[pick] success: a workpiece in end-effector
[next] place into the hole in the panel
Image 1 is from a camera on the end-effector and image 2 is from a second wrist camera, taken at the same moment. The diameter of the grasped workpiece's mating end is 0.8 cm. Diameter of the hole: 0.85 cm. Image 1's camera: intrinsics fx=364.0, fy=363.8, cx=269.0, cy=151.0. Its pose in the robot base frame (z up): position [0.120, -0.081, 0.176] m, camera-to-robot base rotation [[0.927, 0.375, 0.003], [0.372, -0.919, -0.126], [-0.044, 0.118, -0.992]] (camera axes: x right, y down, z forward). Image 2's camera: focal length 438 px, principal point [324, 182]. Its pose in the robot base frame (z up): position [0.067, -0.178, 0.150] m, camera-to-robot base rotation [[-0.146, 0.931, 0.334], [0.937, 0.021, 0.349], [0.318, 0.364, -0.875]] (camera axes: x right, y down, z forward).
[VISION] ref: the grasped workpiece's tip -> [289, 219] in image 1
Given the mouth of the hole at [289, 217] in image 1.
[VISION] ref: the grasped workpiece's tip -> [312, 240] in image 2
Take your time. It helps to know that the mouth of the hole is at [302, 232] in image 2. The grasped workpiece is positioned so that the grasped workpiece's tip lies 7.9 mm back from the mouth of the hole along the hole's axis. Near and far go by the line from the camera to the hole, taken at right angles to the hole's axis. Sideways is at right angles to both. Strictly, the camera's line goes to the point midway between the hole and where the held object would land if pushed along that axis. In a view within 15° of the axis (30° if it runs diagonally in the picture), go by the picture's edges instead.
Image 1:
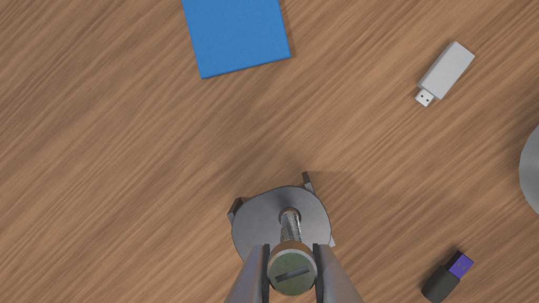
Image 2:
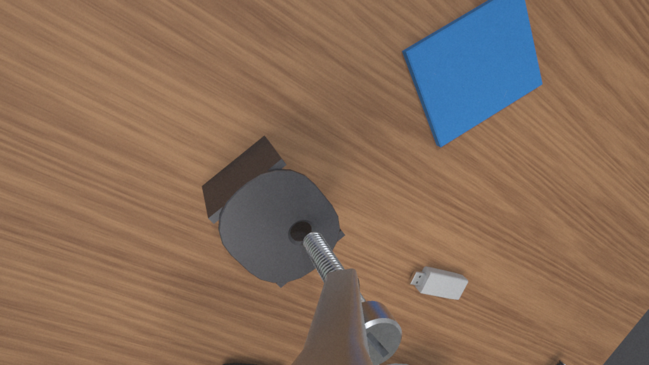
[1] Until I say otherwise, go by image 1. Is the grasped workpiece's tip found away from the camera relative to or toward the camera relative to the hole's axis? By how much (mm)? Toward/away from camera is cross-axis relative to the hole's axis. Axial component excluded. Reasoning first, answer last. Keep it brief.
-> Image 1: leading end at [289, 219], hole at [289, 217]
Image 2: leading end at [312, 240], hole at [302, 232]
Let g be the gap along the axis, d the offset away from image 1's camera, and s the offset to the right in image 1
s ≈ 0.0 mm
In image 1 it looks 0.5 mm out along the axis: 0.29 g + 0.96 d = 0.5
In image 2 it looks 4.5 mm out along the axis: 0.54 g - 0.14 d + 0.83 s = 4.5
Solving: g = 7.9 mm, d = -1.9 mm
Answer: toward, 1.9 mm
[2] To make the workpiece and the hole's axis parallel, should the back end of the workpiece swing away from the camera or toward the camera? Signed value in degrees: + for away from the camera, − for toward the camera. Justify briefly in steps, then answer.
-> If it were straight, the workpiece would be seen about 17° from end-on
It's seen about 17° from end-on
Its back end leans 17 - 17 = 0°
Answer: 0
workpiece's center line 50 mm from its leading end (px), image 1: [291, 267]
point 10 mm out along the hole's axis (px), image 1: [290, 224]
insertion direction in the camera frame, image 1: [0.04, -0.12, 0.99]
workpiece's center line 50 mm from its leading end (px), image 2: [369, 332]
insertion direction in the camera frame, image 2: [-0.32, -0.36, 0.88]
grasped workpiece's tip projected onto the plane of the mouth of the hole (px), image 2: [306, 230]
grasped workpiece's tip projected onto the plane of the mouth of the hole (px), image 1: [289, 213]
